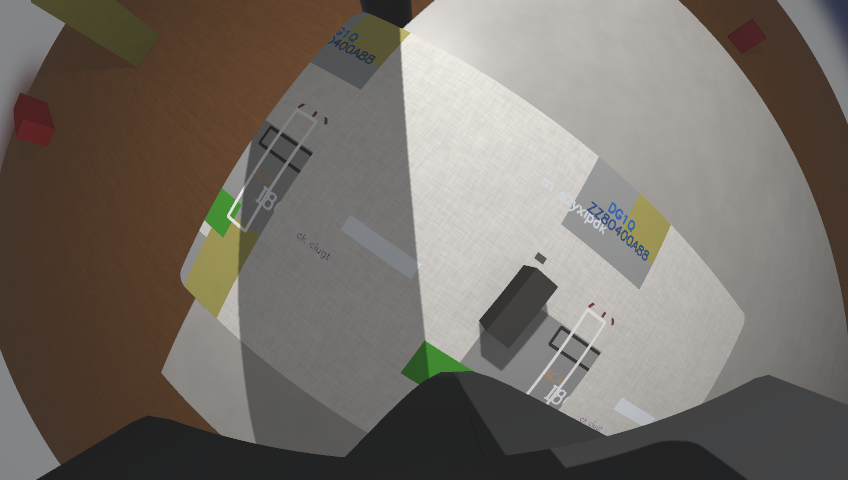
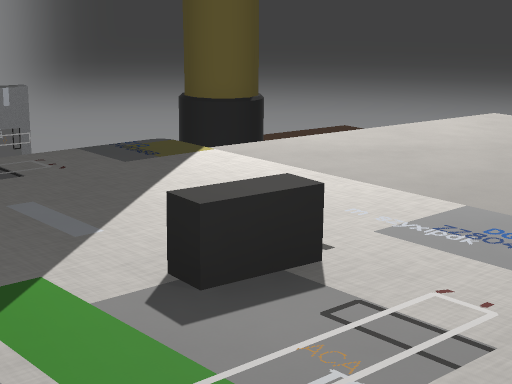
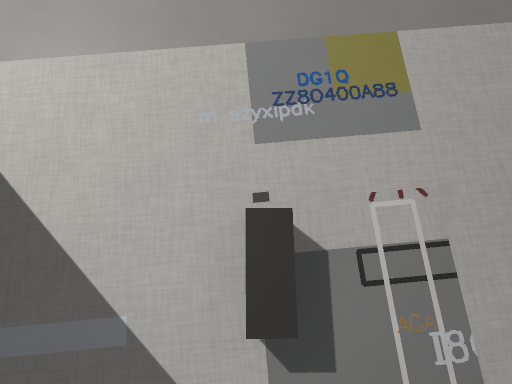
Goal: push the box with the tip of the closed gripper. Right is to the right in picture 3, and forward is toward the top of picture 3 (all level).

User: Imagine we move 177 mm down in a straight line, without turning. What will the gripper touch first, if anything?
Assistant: The table
